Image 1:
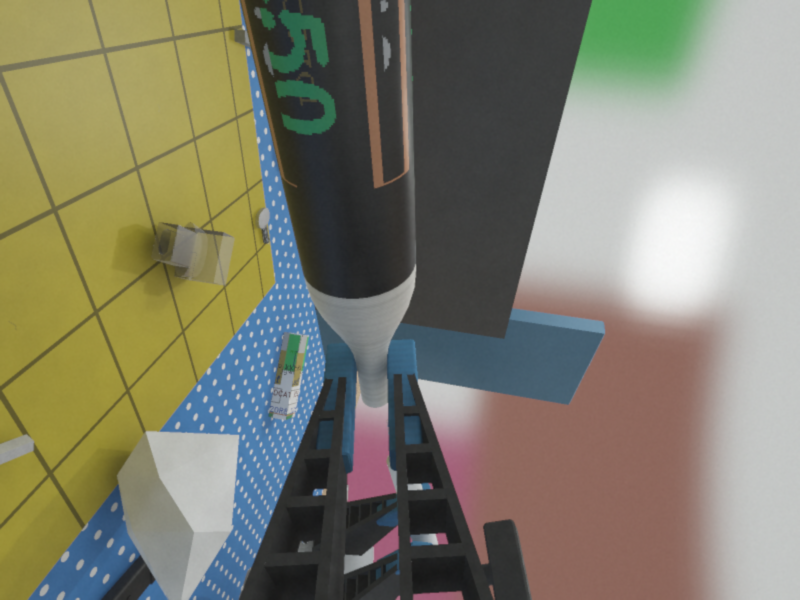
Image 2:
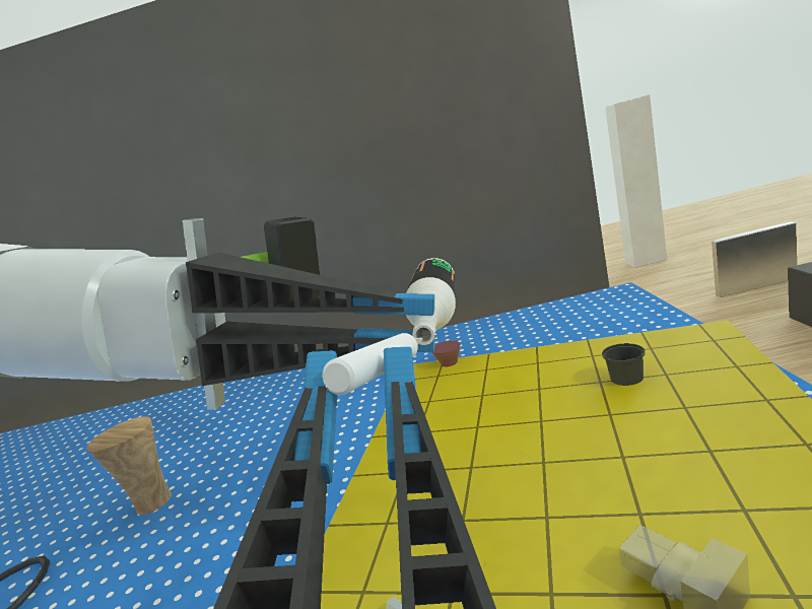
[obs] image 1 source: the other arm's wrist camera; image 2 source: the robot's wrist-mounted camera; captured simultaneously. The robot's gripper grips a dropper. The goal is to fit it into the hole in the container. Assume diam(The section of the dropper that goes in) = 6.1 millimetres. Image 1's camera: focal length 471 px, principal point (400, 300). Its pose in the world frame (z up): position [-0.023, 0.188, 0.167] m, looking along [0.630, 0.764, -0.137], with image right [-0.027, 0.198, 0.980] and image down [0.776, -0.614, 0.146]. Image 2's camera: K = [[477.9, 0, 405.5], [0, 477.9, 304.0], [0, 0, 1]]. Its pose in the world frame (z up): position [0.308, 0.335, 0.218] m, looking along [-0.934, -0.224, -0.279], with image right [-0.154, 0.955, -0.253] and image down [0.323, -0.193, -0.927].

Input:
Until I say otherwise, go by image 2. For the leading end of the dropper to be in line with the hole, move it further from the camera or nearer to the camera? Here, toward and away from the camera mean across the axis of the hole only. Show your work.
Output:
Image 2: tip at (421, 339), hole at (423, 335)
Image 1: tip at (388, 420), hole at (376, 396)
Let g be the gap along the axis, d the offset away from image 2's camera, and s the offset to the right in image 2
s ≈ -0.6 mm
In image 2 it looks 1.9 mm out along the axis: 0.32 g + 0.95 d = 1.9
In image 1 it looks 9.3 mm out along the axis: 0.59 g + 0.07 d - 0.8 s = 9.3
Solving: g = 15.3 mm, d = -3.2 mm
=> Further

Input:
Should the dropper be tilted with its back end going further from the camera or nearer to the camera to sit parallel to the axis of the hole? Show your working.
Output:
Tip at (421, 339)
50 mm back along its center line: (372, 361)
If it were straight, that would be at (411, 388)
The difference has a component of 16.4 px nearer to the camera
At about 2.8 px/mm, that's 16.4 / 2.8 = 5.9 mm
Its back end leans asin(5.9 / 50) = 7° that way, so its tip points further from the camera
=> Further

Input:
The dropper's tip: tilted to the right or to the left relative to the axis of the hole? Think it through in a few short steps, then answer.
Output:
Tip at (421, 339)
50 mm back along its center line: (372, 361)
If it were straight, that would be at (411, 388)
The difference has a component of 43.0 px to the left
At about 3.03 px/mm, that's 43.0 / 3.03 = 14.2 mm
Its back end leans asin(14.2 / 50) = 16° that way, so its tip points to the right
=> Right

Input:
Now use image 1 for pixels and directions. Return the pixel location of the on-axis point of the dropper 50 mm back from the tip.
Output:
(415, 510)

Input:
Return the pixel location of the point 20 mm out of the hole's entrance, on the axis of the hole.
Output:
(380, 427)

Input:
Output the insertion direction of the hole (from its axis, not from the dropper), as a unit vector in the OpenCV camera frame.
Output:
[-0.04, -0.74, -0.68]

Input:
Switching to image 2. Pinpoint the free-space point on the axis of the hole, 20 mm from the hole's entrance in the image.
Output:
(420, 350)

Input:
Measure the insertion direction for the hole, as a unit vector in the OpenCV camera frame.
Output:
[0.10, -0.26, 0.96]

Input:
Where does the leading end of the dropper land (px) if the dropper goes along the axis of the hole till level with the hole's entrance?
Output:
(423, 328)

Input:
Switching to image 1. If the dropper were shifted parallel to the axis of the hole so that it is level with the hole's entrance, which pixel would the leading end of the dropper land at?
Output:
(385, 395)
